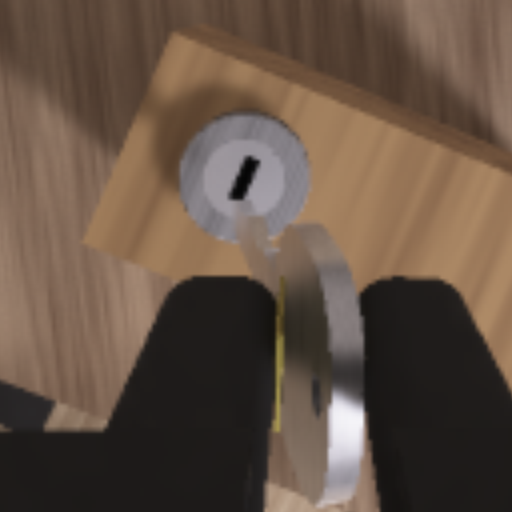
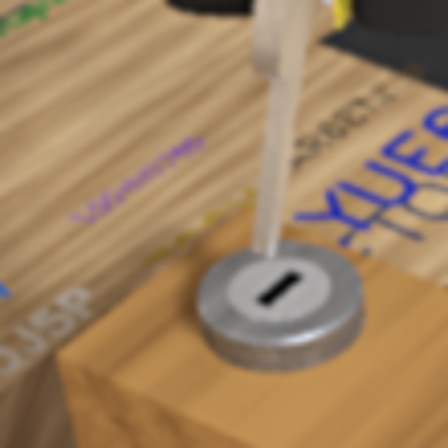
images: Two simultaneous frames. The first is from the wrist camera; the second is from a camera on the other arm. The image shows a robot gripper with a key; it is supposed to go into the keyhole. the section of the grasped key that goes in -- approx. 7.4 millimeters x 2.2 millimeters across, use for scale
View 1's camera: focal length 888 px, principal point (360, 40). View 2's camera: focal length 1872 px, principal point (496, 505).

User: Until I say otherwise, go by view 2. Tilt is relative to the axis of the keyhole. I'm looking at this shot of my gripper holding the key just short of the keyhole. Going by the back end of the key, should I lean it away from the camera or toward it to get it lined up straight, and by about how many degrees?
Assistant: Away from the camera, 11°
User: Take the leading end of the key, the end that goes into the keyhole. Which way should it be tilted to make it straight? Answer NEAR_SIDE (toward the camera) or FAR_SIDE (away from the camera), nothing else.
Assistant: NEAR_SIDE
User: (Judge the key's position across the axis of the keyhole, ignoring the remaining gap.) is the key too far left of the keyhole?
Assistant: yes
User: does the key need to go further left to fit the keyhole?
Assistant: no
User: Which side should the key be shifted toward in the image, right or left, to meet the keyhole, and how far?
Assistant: Right, 1 mm
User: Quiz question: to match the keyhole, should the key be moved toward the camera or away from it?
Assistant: Away from it
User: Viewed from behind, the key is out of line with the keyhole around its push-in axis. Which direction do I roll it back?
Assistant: Clockwise
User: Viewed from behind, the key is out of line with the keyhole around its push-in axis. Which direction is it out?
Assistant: Counterclockwise
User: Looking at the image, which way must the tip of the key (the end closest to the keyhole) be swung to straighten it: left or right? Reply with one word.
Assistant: right
